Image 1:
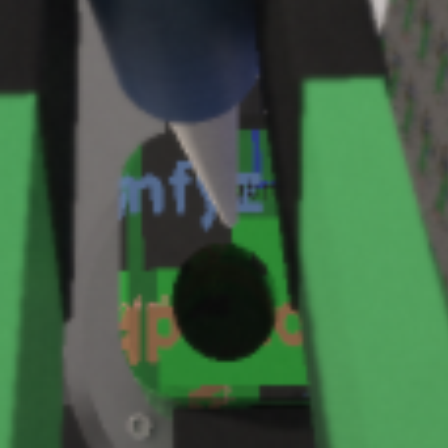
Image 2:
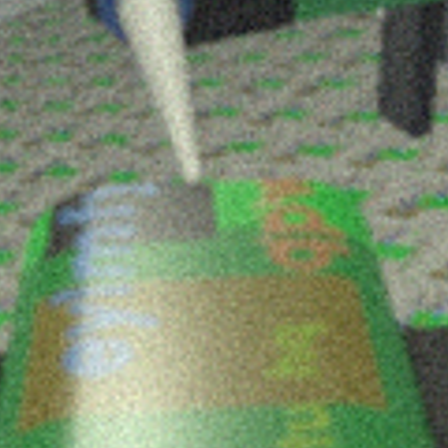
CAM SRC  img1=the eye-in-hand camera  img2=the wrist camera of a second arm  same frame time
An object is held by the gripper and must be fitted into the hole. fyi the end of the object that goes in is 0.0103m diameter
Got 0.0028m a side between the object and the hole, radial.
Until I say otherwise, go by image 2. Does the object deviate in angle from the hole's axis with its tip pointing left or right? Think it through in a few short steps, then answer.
Tip at (194, 185)
50 mm back along its center line: (149, 14)
If it were straight, that would be at (186, 35)
The difference has a component of 35.2 px left
At about 6.04 px/mm, that's 35.2 / 6.04 = 5.8 mm
Its rear end leans asin(5.8 / 50) = 7° that way, so its tip points right
=> Right

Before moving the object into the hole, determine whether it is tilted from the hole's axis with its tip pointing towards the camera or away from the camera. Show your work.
Tip at (194, 185)
50 mm back along its center line: (149, 14)
If it were straight, that would be at (186, 35)
The difference has a component of 24.9 px towards the camera
At about 5.61 px/mm, that's 24.9 / 5.61 = 4.4 mm
Its rear end leans asin(4.4 / 50) = 5° that way, so its tip points away from the camera
=> Away
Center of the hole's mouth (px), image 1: (224, 300)
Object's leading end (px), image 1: (230, 219)
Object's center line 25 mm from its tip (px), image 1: (213, 151)
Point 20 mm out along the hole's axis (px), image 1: (225, 279)
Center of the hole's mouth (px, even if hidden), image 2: (258, 298)
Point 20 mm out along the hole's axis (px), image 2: (246, 205)
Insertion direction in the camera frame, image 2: [0.02, 0.47, -0.88]
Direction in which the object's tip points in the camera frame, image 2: [0.14, 0.53, -0.84]
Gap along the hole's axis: 27.2 mm
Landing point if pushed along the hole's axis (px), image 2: (200, 308)
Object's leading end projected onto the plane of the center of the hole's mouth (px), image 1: (228, 254)
